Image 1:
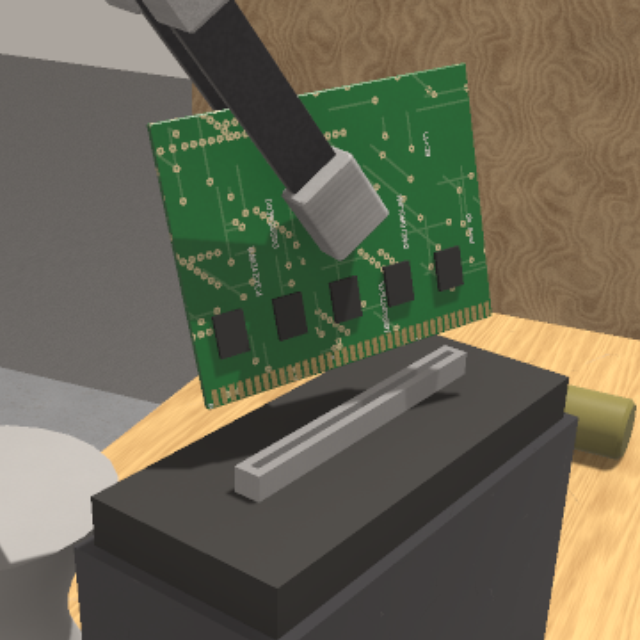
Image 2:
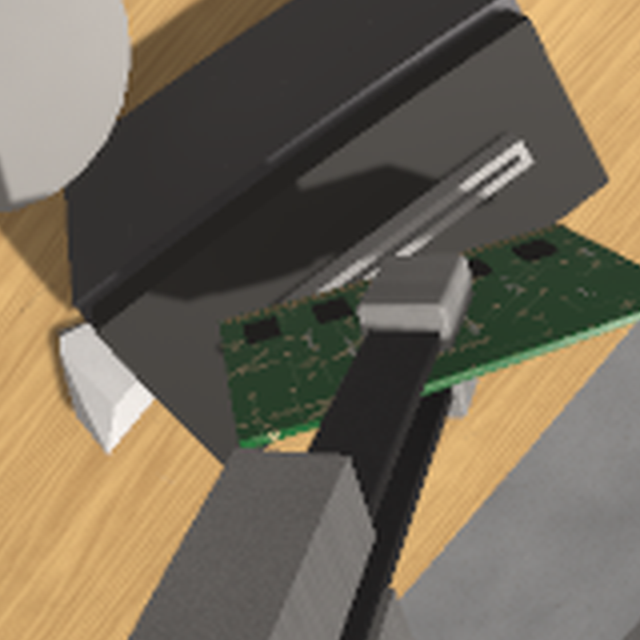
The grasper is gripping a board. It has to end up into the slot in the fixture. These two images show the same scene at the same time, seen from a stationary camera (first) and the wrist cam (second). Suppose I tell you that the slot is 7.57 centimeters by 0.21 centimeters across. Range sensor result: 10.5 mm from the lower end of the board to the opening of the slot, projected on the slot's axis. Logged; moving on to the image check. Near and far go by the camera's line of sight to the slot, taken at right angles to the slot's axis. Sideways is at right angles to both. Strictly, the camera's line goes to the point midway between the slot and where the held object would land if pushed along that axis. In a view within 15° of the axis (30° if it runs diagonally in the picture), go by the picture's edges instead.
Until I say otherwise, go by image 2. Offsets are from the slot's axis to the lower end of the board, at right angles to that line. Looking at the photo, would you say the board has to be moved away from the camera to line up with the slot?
Yes
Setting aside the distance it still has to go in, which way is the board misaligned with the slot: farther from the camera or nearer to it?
Nearer
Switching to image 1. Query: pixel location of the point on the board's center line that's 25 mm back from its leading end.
x=341, y=249
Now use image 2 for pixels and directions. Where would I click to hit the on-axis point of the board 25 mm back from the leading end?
x=424, y=309
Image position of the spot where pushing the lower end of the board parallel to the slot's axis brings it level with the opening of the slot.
x=377, y=254
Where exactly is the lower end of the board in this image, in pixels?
x=394, y=274
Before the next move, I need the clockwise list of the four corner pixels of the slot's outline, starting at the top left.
x=247, y=356, x=513, y=156, x=517, y=163, x=252, y=363
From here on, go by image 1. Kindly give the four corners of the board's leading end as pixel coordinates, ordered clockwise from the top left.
x=212, y=406, x=482, y=317, x=486, y=318, x=215, y=408
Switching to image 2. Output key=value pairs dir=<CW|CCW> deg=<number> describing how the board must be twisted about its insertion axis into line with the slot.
dir=CCW deg=21
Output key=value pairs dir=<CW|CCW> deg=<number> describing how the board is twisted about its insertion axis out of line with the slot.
dir=CW deg=21
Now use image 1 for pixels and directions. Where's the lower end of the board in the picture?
x=358, y=359
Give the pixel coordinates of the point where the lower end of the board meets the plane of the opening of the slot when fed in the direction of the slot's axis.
x=356, y=401
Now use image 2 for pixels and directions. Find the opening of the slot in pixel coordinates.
x=383, y=259
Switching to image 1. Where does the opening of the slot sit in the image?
x=363, y=403
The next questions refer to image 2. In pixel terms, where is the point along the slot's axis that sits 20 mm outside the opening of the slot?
x=416, y=299
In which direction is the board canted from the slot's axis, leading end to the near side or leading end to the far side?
far side
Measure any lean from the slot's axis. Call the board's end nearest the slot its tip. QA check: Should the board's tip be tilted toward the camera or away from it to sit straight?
The tip should be tilted 13° toward the camera.
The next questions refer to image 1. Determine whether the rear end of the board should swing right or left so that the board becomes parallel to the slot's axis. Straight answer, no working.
right
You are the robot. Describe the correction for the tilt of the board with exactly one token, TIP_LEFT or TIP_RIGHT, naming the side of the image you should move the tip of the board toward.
TIP_LEFT
